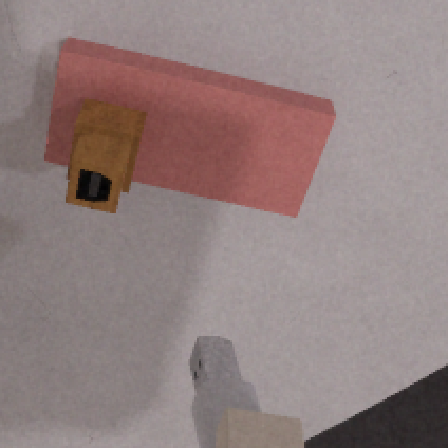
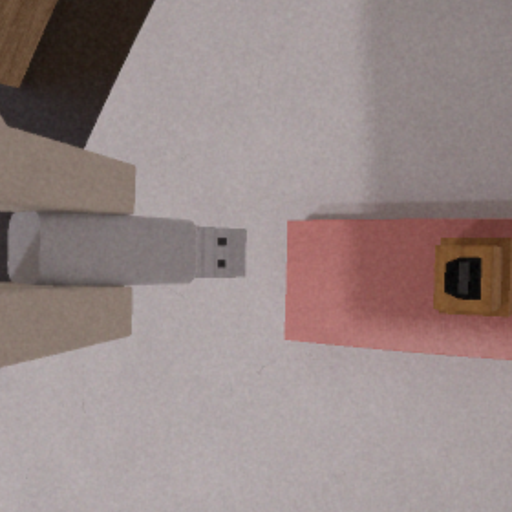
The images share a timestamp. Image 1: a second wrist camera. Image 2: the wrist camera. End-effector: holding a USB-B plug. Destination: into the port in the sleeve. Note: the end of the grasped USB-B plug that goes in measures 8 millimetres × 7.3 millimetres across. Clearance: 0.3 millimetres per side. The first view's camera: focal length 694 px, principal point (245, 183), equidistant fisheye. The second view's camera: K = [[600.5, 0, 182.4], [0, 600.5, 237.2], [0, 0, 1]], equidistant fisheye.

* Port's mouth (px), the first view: (93, 187)
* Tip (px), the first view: (210, 348)
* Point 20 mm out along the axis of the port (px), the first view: (78, 239)
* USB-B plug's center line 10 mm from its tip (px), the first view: (220, 387)
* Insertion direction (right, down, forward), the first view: [-0.01, -0.55, 0.83]
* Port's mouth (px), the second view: (462, 278)
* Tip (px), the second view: (232, 252)
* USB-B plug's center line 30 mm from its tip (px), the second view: (75, 249)
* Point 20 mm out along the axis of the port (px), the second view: (439, 281)
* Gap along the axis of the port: 39.8 mm
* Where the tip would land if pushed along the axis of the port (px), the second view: (330, 255)
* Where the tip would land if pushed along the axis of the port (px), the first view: (215, 228)

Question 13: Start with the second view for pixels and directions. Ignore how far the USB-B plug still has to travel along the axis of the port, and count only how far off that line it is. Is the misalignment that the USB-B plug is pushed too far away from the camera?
Yes

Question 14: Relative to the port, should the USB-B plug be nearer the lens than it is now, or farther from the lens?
Nearer

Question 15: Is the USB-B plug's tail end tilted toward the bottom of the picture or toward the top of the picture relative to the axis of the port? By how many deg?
Up, 1 degree

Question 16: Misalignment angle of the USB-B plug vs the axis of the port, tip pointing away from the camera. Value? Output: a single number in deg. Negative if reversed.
-12

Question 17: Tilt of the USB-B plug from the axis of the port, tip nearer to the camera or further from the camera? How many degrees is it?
Nearer, 12 degrees

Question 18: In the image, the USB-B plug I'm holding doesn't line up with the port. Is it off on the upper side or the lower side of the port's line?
upper

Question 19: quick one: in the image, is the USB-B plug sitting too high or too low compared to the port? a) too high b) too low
a

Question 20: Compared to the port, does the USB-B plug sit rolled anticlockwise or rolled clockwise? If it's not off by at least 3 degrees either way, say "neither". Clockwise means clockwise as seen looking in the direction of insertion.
neither

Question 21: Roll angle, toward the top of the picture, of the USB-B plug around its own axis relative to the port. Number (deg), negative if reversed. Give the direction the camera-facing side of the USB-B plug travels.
0
